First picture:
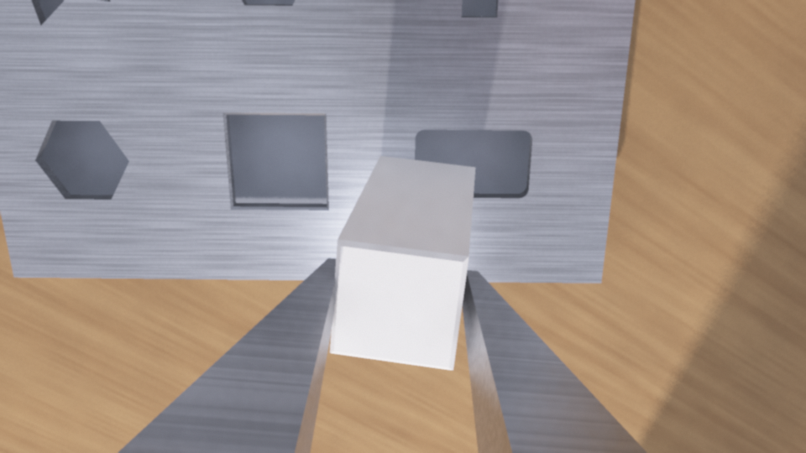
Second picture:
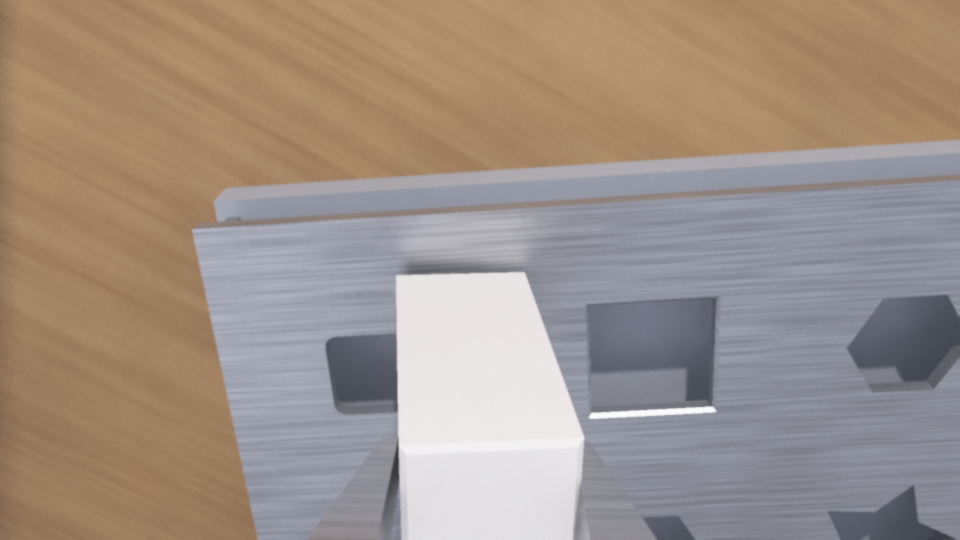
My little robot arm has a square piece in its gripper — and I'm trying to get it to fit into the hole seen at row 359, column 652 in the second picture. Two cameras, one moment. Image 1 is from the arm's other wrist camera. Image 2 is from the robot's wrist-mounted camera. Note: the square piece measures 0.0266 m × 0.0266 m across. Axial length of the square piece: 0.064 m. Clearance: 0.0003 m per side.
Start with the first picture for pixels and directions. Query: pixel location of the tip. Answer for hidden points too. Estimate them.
[423, 205]

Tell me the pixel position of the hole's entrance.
[277, 162]

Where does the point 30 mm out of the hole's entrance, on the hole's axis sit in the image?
[257, 197]

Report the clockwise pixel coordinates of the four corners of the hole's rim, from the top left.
[225, 114], [323, 115], [326, 208], [232, 207]

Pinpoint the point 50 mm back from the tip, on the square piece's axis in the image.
[403, 280]

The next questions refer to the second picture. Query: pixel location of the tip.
[460, 329]

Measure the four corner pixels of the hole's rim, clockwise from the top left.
[589, 307], [717, 299], [713, 409], [592, 415]

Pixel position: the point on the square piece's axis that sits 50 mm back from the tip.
[482, 467]

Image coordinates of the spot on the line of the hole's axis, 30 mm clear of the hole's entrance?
[678, 436]

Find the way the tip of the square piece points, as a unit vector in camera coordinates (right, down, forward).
[-0.09, -0.39, 0.92]

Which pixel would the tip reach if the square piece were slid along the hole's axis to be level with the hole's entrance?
[460, 323]

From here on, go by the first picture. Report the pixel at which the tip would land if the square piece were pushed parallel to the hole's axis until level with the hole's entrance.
[422, 201]

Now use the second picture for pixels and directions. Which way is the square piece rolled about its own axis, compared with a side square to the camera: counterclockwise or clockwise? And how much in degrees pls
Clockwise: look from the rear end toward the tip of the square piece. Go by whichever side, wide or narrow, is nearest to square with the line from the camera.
Clockwise, 8.4°

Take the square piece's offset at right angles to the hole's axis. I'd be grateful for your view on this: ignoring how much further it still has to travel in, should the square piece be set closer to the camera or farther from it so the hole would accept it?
farther

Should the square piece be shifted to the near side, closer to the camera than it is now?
No

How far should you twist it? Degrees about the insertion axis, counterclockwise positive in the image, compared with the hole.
+4.8

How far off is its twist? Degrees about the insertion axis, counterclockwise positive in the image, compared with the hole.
-4.8

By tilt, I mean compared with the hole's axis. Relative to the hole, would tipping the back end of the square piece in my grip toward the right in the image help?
No

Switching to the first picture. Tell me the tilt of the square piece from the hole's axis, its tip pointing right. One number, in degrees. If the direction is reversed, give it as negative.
6.1

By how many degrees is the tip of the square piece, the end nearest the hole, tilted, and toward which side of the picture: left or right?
6.1° to the right
